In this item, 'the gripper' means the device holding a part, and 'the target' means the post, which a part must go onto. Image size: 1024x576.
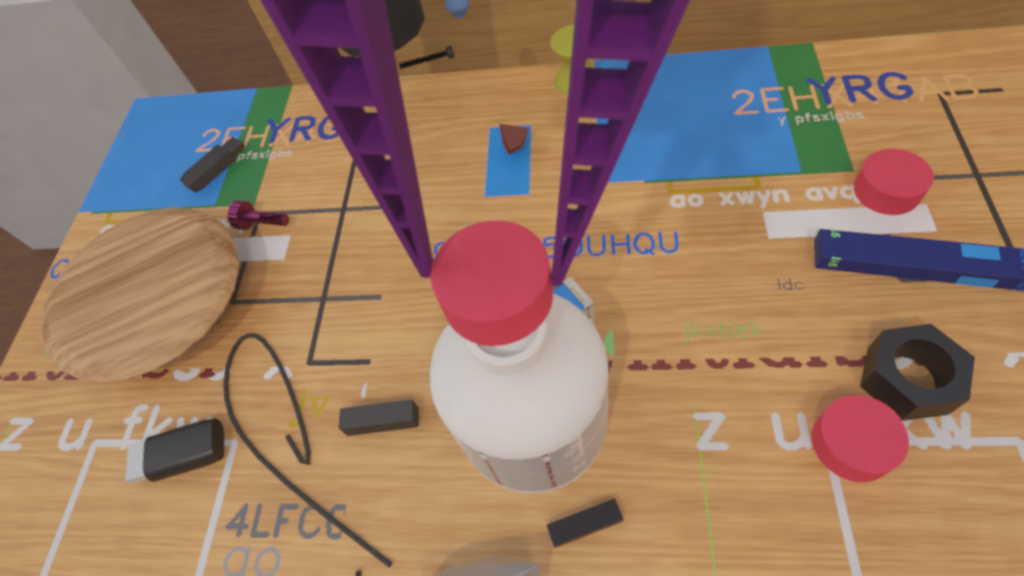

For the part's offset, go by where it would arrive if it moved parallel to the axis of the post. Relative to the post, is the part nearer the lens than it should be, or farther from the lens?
Nearer
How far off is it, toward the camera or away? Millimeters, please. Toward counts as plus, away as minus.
+7.8 mm
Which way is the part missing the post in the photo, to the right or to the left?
It's missing it to the right.
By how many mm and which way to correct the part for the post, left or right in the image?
0.6 mm left
